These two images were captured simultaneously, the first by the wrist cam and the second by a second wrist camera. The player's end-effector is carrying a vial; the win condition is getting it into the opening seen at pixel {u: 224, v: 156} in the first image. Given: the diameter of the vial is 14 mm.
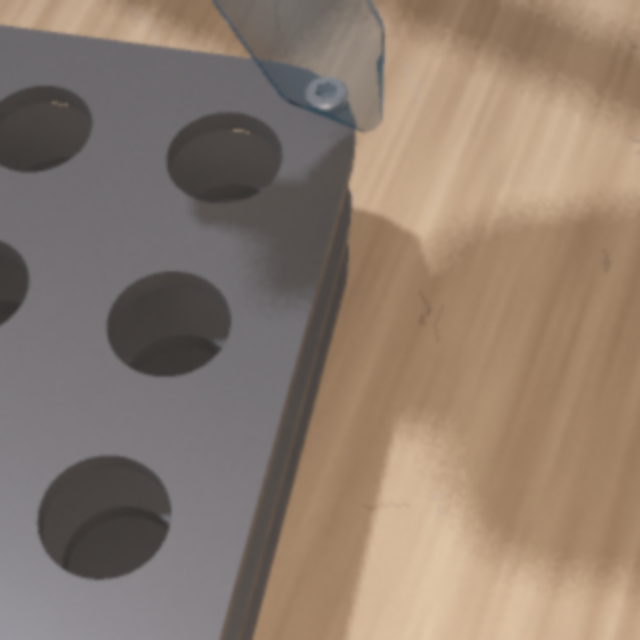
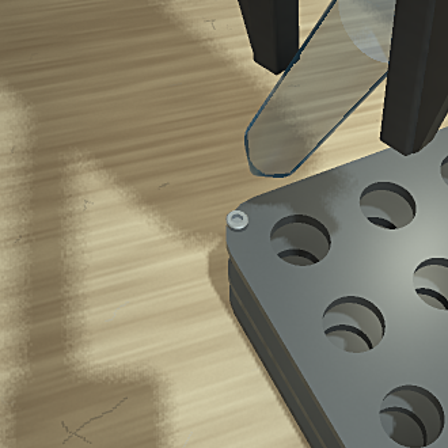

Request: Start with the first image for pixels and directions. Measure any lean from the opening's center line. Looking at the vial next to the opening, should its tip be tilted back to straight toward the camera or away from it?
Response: Its tip should be tilted back toward the camera.
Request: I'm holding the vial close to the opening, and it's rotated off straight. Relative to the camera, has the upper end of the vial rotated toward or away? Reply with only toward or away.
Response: toward
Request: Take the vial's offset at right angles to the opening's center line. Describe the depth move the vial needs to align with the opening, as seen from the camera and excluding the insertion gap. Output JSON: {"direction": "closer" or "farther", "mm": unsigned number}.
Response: {"direction": "farther", "mm": 1.5}
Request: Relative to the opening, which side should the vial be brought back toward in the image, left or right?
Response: Left
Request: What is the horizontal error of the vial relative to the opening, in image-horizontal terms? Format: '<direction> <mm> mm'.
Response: right 18.5 mm
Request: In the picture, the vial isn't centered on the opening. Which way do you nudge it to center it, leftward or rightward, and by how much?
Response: Leftward, 18.5 mm
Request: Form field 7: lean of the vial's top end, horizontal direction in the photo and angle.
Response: Left, 25.4°
